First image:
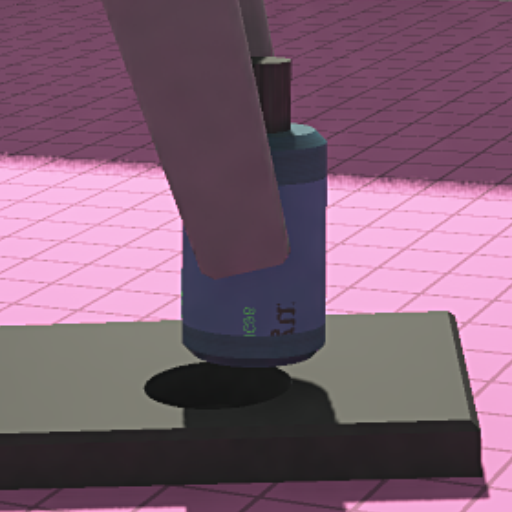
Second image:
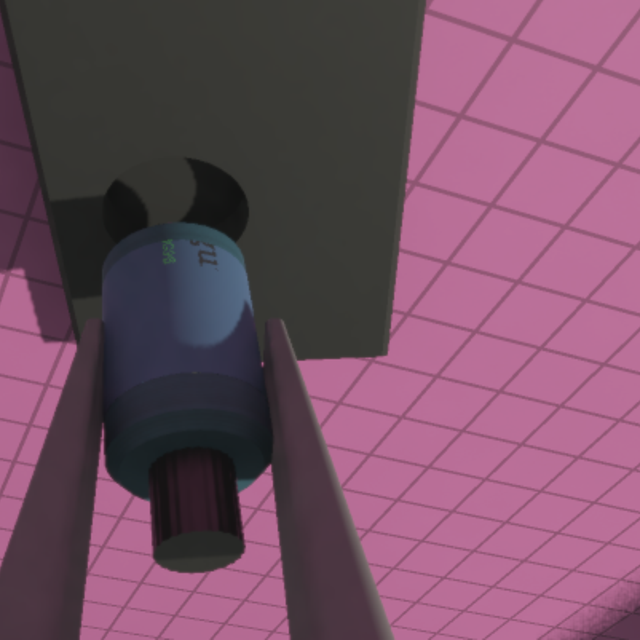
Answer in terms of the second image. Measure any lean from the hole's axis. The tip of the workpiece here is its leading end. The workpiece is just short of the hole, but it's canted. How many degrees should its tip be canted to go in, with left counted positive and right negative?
-5°
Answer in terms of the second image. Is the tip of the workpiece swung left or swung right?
It's swung left.
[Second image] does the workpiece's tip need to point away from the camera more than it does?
yes
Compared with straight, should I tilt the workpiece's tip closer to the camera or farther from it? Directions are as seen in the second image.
Farther from the camera.
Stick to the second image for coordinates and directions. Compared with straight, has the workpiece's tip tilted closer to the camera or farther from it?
Closer to the camera.
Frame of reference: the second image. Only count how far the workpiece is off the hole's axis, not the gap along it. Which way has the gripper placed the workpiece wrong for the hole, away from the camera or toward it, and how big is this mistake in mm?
Away from the camera, 6.6 mm.
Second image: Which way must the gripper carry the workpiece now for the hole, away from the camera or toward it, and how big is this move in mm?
Toward the camera, 6.6 mm.
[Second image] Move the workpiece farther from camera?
No
